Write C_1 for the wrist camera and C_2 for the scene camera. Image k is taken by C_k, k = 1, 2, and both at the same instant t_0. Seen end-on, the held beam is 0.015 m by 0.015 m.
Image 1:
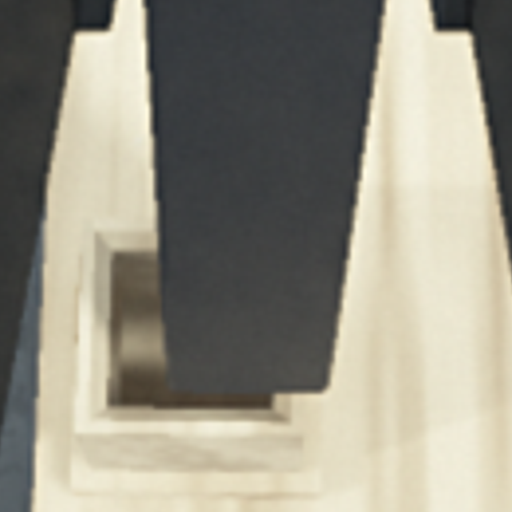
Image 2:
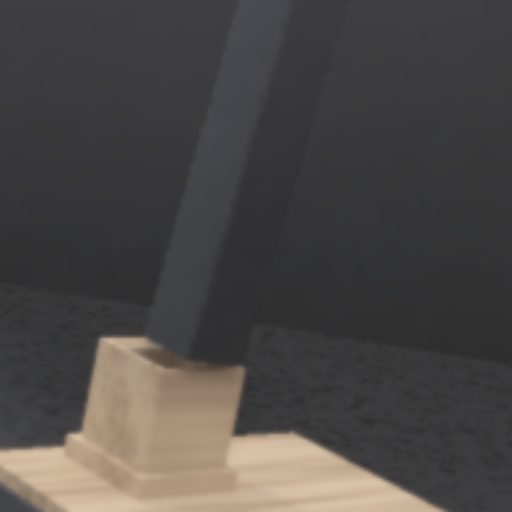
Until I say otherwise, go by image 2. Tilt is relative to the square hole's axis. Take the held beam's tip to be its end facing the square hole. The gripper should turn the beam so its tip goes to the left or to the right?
So the tip goes to the right.
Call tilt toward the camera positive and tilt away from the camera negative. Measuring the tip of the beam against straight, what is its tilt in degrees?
+3°
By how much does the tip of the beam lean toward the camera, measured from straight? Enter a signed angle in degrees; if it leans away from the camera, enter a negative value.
3°
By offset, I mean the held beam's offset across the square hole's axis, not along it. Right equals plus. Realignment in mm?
-3.8 mm
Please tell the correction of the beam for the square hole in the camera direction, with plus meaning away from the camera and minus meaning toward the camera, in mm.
+3.8 mm
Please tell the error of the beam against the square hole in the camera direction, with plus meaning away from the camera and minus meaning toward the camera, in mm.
-3.8 mm
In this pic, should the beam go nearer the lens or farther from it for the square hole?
Farther
